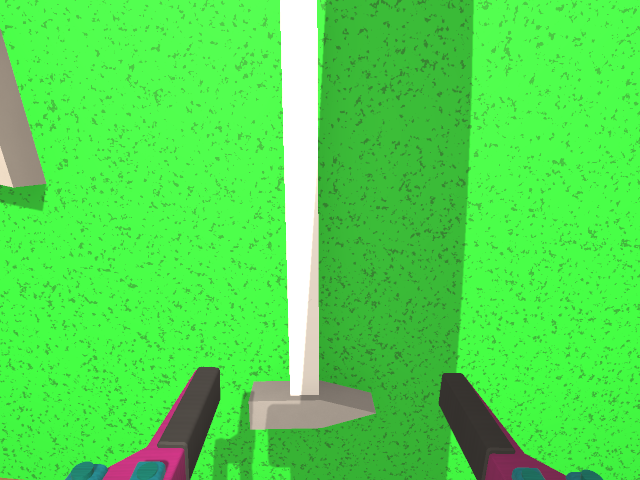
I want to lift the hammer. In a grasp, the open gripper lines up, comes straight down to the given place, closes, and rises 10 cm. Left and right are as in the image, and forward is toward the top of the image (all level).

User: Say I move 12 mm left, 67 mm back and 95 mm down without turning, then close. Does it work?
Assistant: No

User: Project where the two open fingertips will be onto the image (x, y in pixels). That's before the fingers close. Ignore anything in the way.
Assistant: [243, 384] and [365, 387]

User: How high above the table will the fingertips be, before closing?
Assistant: 22 mm
